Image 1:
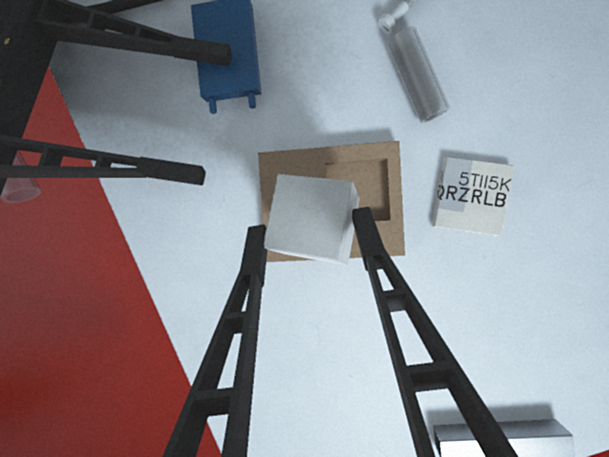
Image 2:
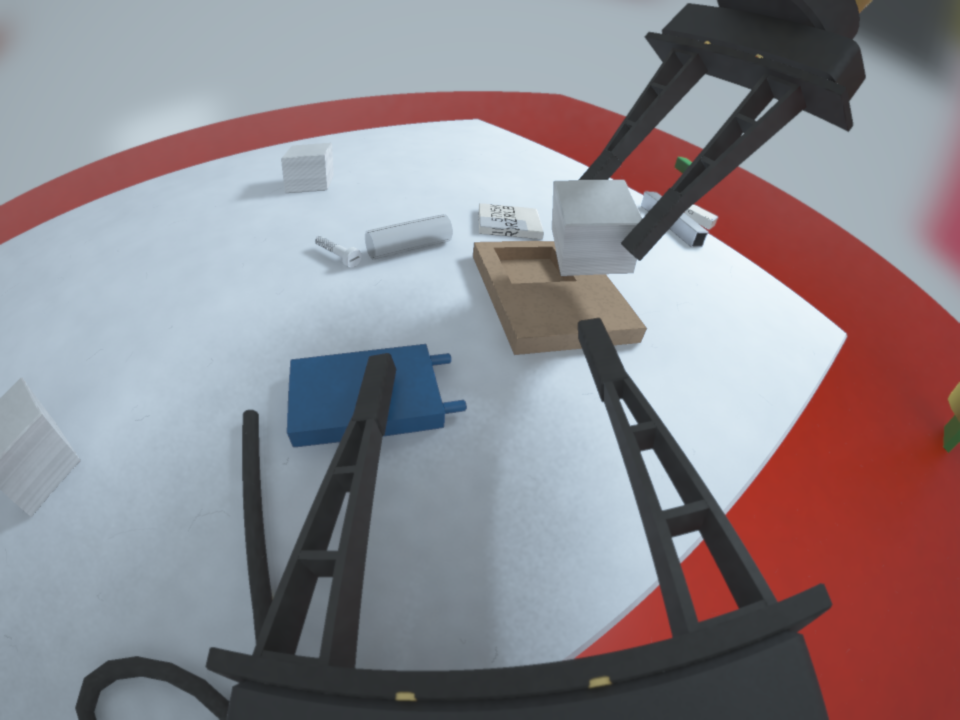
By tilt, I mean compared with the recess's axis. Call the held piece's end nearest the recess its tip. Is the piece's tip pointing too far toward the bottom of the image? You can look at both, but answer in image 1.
Yes

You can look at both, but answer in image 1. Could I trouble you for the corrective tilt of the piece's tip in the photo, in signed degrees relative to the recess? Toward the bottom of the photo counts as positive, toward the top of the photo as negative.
-12°

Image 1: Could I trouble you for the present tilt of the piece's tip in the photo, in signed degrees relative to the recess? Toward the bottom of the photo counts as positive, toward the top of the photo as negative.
+12°

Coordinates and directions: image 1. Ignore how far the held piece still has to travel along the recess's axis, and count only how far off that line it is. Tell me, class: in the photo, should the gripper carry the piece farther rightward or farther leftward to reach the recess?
It should carry it farther rightward.

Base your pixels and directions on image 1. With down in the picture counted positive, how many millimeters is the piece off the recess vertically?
20.9 mm

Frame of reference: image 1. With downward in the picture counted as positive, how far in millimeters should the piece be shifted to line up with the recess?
-20.9 mm

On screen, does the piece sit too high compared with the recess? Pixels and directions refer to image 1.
No

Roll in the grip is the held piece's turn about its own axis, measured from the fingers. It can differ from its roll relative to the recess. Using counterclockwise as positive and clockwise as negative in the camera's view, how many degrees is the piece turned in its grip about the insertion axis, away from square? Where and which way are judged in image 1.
-20°

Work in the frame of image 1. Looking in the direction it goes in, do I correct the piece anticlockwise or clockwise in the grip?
anticlockwise

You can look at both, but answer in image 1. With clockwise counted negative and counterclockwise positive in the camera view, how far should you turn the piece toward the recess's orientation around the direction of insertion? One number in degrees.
+13°

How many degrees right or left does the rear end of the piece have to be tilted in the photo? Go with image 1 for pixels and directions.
10° right.
